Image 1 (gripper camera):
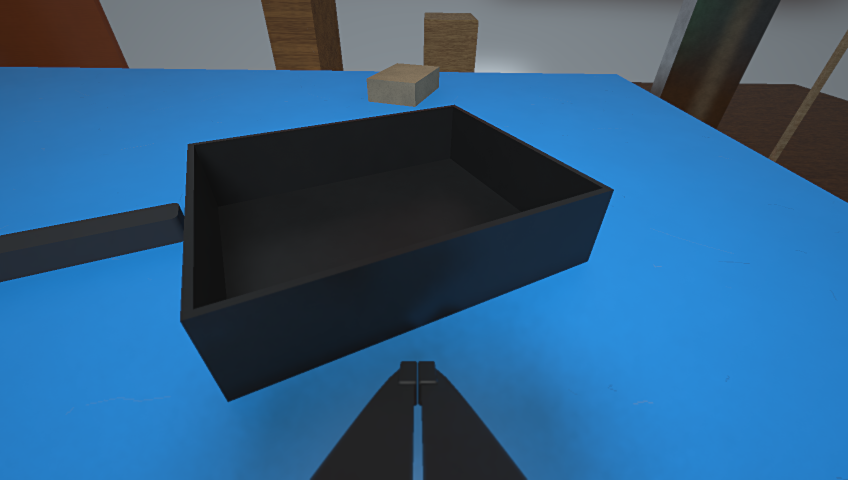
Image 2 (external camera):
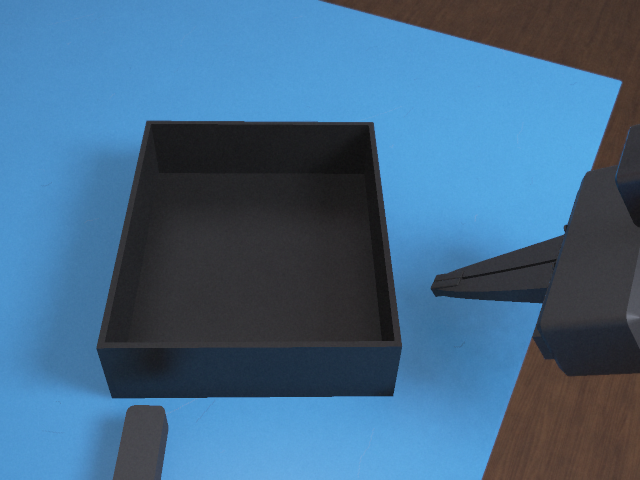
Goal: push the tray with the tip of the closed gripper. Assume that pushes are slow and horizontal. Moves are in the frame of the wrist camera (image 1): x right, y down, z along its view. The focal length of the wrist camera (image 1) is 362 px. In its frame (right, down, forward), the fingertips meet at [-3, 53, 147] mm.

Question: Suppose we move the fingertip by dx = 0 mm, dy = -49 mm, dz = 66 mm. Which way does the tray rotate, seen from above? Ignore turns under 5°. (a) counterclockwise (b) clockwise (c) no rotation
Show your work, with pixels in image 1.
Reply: The push goes from [417, 371] to [419, 246].
In image 1, it goes mostly up.
The center of mass is at [382, 213]. Projected to the push's height, it's at [381, 209].
The push's line passes right of the center of mass.
Pushing up, right of the center of mass, turns it counterclockwise.
Answer: a

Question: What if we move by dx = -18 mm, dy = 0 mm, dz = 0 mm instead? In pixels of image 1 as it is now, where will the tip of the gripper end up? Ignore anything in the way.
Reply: [372, 371]
